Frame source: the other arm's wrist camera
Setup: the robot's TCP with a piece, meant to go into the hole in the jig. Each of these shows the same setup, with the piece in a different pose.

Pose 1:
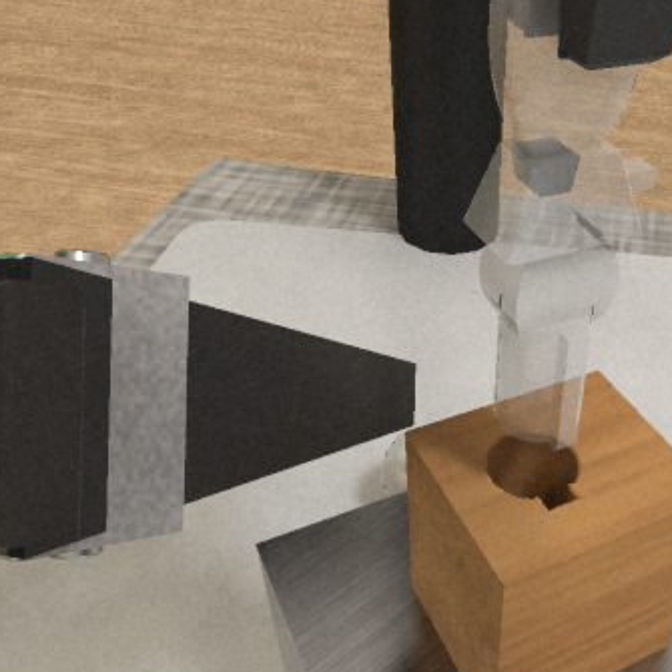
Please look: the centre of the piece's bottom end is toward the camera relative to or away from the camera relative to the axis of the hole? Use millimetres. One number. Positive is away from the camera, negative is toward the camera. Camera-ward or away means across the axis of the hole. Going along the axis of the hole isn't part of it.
0

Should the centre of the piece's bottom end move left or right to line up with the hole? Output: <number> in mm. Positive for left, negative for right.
0

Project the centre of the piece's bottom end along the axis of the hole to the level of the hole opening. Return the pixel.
[532, 462]

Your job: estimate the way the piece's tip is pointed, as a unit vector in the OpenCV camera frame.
[-0.08, 0.77, 0.63]

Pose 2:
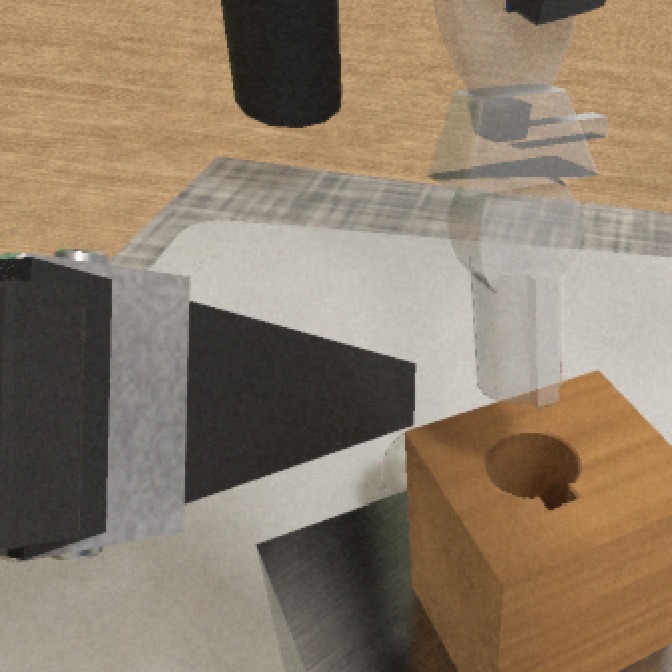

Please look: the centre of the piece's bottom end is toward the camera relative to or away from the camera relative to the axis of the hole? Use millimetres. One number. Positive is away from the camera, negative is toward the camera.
3

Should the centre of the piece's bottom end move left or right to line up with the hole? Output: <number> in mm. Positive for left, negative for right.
-3

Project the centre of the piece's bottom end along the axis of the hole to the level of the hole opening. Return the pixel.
[515, 446]

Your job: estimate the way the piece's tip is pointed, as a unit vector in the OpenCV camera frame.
[0.01, 0.88, 0.47]

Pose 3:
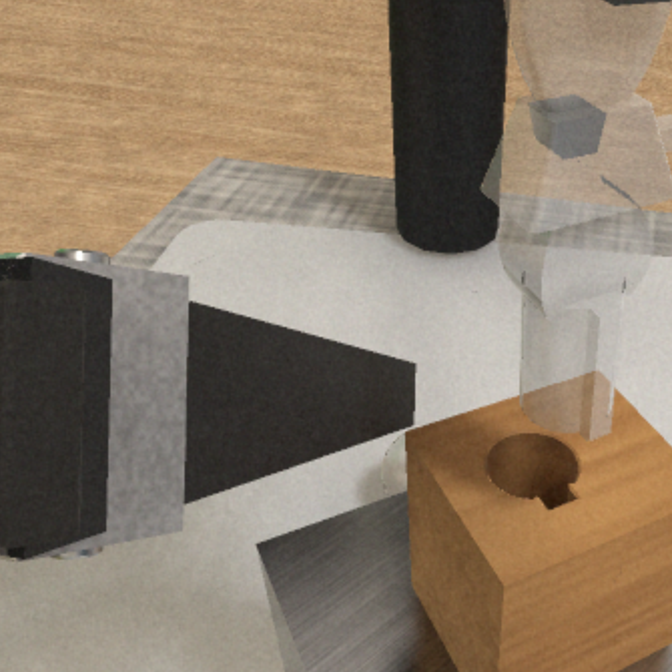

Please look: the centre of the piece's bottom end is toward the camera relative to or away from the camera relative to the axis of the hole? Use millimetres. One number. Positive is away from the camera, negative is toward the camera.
-6

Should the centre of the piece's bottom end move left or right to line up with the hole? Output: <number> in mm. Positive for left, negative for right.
4

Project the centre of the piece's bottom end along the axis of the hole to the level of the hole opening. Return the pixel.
[555, 492]

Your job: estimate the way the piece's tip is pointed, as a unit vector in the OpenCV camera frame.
[-0.04, 0.78, 0.62]

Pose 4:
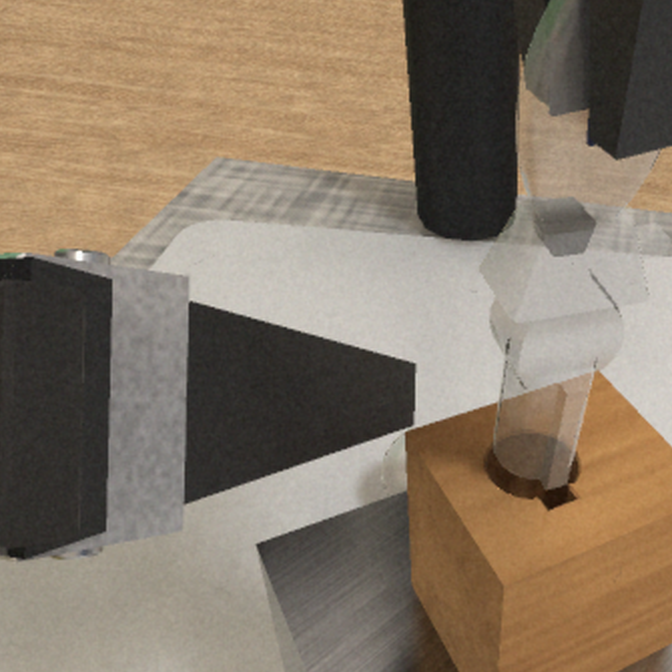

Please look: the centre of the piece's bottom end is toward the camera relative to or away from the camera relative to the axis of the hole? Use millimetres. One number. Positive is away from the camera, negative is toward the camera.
0

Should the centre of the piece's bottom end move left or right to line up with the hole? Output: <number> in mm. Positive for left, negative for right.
0

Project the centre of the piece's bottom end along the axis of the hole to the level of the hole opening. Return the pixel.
[532, 463]

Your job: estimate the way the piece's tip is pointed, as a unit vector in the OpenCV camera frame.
[-0.14, 0.74, 0.66]

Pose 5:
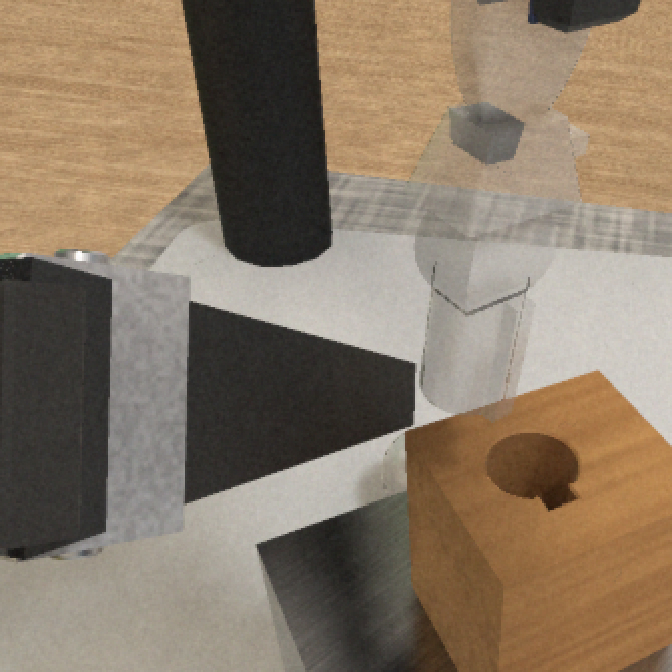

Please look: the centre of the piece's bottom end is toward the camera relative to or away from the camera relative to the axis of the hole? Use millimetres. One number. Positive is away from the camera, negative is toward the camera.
1

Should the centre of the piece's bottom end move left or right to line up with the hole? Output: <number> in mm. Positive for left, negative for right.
-11

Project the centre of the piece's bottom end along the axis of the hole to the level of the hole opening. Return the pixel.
[462, 455]

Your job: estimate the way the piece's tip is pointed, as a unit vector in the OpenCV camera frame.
[-0.19, 0.76, 0.62]

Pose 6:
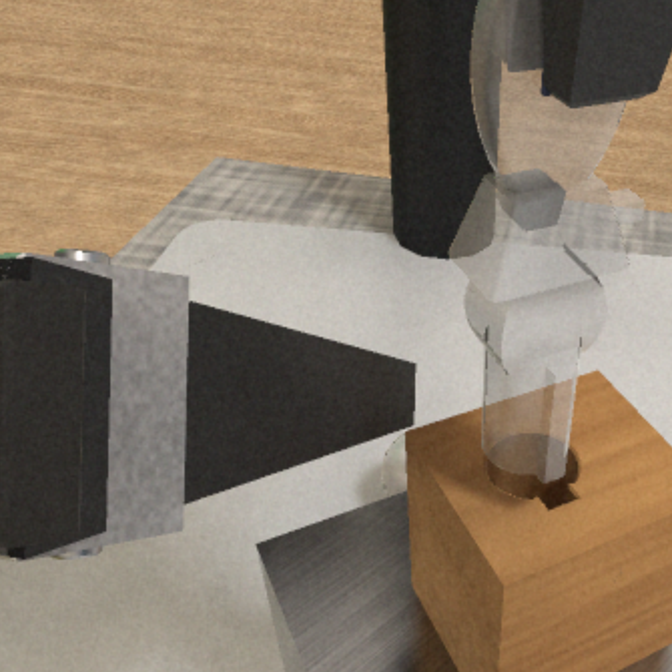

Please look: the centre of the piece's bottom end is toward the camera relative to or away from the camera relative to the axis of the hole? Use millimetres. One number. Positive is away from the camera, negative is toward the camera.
-4

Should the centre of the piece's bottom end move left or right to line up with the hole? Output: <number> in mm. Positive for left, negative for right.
-1

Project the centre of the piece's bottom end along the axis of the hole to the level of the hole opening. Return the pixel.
[521, 481]

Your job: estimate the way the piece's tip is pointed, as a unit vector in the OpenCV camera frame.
[-0.08, 0.77, 0.63]

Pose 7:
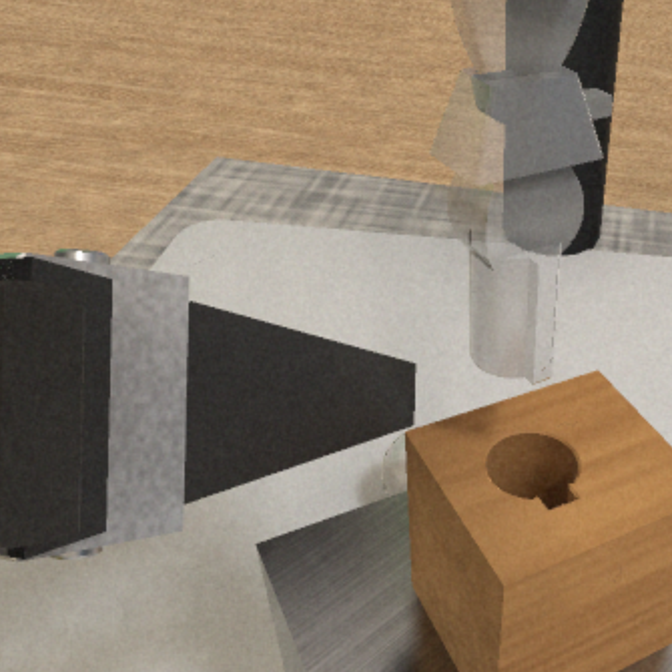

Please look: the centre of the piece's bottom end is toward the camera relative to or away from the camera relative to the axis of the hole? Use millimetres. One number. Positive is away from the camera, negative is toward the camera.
7

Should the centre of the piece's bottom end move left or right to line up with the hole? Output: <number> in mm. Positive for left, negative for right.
-4

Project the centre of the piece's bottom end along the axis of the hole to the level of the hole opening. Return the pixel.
[507, 428]

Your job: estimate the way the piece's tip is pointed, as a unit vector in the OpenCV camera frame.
[-0.05, 0.80, 0.60]

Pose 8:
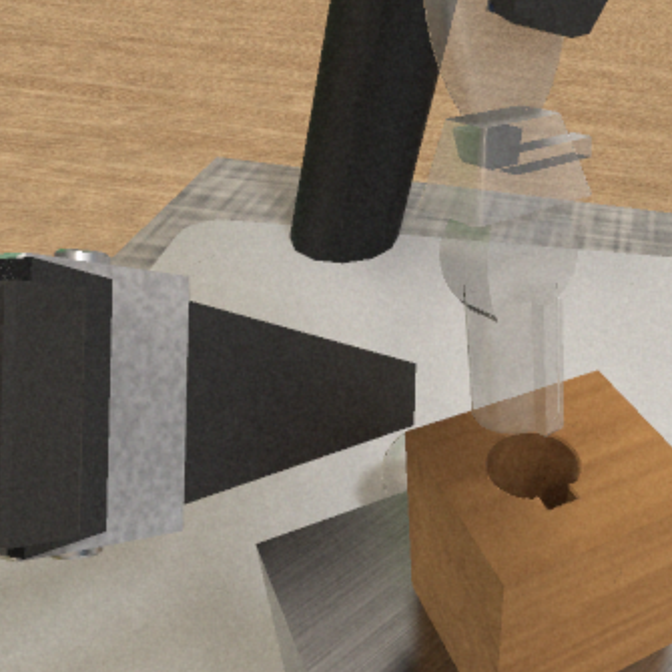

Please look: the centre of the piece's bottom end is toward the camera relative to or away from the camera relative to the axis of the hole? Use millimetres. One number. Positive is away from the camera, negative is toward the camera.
-2

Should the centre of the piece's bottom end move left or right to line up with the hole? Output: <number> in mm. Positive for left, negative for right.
-3

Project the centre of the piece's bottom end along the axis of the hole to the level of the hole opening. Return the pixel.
[512, 468]

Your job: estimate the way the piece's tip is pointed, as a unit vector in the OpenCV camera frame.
[0.02, 0.88, 0.48]
